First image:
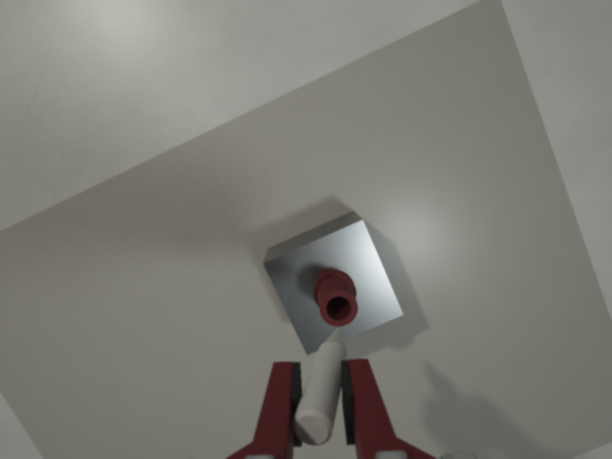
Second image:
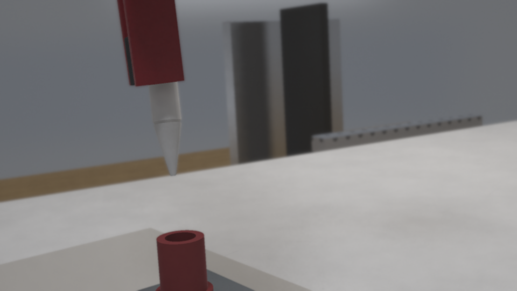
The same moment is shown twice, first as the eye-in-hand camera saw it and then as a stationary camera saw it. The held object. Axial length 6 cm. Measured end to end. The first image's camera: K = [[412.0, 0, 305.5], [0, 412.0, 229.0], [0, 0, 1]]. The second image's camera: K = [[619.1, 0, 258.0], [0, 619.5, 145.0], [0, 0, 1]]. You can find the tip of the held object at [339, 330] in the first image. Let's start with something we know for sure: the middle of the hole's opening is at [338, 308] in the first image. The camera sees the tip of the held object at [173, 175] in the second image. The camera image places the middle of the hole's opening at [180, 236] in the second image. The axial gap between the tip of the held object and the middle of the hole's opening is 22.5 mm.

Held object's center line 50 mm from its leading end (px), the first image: [318, 406]
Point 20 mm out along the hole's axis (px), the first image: [343, 326]
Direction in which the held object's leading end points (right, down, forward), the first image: [0.20, -0.19, 0.96]
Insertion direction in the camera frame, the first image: [-0.01, -0.18, 0.98]
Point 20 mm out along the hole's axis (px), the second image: [176, 183]
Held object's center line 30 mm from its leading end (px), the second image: [164, 94]
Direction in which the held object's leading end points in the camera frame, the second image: [0.12, 0.99, -0.05]
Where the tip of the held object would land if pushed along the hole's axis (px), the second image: [177, 235]
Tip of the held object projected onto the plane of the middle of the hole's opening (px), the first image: [334, 310]
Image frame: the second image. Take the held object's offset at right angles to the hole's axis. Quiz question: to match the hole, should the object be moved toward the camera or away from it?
Toward it
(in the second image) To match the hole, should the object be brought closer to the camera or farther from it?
Closer
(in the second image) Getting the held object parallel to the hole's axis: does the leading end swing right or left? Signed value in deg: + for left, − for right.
2
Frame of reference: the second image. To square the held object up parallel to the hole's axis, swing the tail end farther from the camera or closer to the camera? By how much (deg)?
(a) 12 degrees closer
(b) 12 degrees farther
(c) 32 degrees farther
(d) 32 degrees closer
a
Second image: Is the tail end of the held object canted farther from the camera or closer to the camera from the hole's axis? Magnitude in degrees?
Farther, 12 degrees
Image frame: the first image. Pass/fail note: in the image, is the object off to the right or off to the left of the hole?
Off to the left
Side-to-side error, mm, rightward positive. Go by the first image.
-2 mm
